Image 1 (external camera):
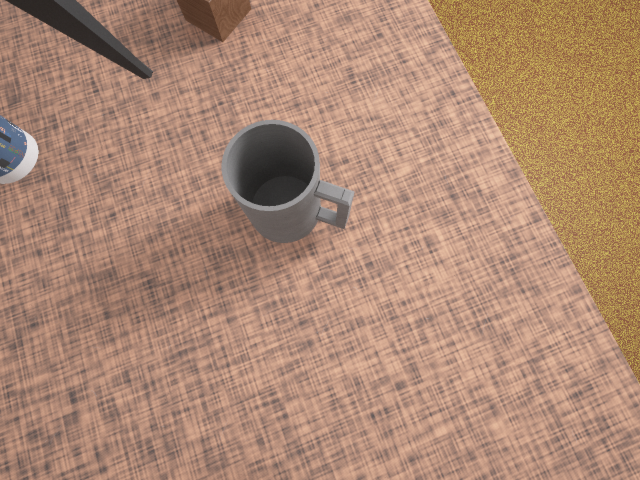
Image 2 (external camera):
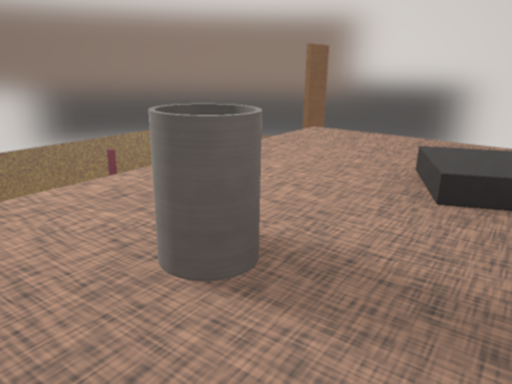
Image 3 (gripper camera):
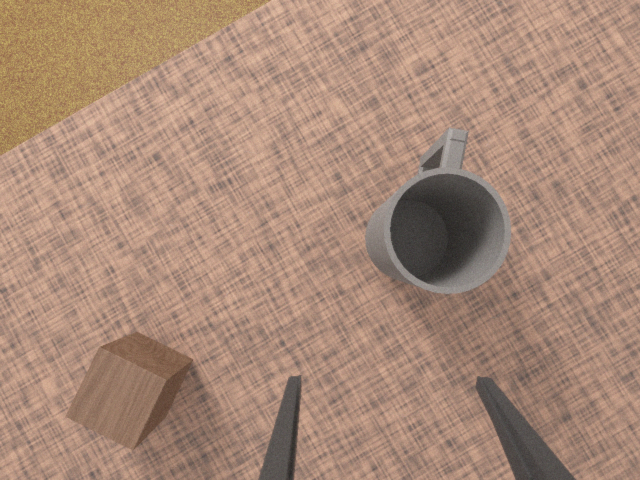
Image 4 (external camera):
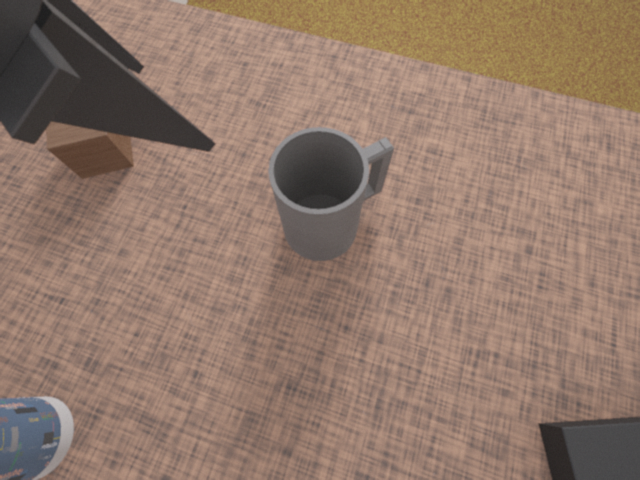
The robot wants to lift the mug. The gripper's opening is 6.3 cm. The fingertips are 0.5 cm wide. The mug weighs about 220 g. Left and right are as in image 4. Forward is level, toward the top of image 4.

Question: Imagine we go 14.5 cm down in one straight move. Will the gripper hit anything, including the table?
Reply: No.
